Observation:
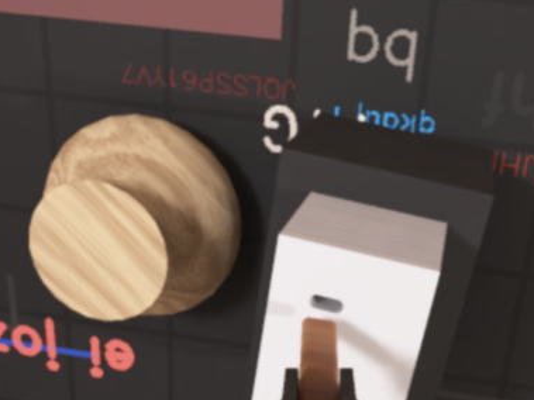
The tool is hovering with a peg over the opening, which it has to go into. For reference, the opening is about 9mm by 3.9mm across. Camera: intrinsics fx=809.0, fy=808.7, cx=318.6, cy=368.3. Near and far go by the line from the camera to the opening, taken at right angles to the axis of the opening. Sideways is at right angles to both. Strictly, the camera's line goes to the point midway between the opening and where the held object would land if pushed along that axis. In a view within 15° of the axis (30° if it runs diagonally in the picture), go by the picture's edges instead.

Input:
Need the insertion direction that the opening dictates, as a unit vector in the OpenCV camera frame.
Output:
[0.18, -0.44, 0.88]
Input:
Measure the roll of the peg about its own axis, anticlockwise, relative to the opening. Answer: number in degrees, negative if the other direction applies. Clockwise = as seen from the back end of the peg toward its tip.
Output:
0
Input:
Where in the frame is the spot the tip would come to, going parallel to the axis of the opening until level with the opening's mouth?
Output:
(323, 314)
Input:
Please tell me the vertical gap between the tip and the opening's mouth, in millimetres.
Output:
6.8 mm
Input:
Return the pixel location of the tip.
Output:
(319, 324)
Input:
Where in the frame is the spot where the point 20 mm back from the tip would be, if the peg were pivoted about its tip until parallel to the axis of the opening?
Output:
(302, 359)
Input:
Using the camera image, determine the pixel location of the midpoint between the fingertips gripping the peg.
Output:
(319, 383)
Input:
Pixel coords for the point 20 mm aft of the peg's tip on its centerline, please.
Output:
(319, 360)
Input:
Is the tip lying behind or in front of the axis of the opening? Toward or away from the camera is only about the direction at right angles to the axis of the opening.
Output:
Behind
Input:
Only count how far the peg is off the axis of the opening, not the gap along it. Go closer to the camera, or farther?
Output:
Closer.
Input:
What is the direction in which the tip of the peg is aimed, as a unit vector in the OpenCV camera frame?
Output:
[0.00, -0.45, 0.89]
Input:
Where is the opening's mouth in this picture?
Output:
(326, 304)
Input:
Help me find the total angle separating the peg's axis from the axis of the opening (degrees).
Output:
10°
